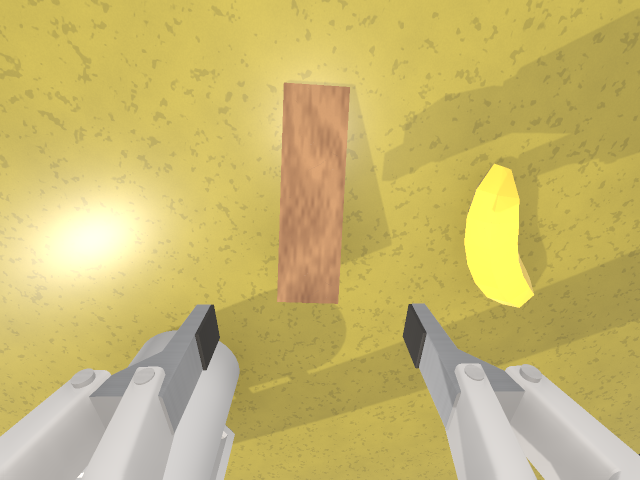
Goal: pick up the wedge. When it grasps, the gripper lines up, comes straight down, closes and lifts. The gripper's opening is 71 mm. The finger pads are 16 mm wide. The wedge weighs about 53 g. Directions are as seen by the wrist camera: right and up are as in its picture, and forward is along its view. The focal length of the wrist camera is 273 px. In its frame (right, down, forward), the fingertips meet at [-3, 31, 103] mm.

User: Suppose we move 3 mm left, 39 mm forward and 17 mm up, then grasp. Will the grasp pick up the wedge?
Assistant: No.
